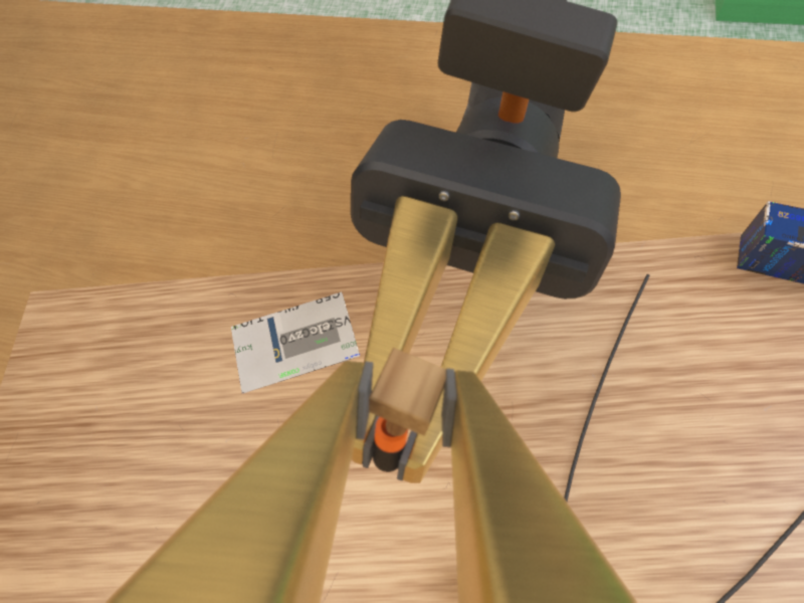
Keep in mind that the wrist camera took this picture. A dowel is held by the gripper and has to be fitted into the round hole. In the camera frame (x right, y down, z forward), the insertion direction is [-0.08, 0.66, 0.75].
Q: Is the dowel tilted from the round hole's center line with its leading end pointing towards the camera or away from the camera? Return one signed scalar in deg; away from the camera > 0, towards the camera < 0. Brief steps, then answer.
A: If it were straight, the dowel would be seen about 29° from end-on
It's seen about 25° from end-on
Its rear end leans 29 - 25 = 4° towards the camera, so its leading end points away from the camera
Answer: 4
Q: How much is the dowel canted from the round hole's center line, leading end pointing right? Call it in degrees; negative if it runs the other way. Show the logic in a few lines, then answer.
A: Leading end at (396, 426)
30 mm back along its center line: (410, 384)
If it were straight, that would be at (404, 376)
The difference has a component of 7.3 px right
At about 3.47 px/mm, that's 7.3 / 3.47 = 2.1 mm
Its rear end leans asin(2.1 / 30) = 4° that way, so its leading end points left
Answer: -4
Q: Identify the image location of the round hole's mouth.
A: (392, 426)
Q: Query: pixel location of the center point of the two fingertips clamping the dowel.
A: (407, 387)
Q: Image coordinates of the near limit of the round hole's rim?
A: (390, 436)
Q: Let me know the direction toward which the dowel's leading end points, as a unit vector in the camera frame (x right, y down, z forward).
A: [-0.14, 0.59, 0.80]
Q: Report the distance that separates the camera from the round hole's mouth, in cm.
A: 18.6 cm
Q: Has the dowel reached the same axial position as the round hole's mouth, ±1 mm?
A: Yes
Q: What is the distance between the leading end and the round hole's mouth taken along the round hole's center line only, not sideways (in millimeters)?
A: 0.9 mm
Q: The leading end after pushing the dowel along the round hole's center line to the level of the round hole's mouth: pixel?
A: (396, 428)
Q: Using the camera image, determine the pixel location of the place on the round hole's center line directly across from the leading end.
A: (392, 425)
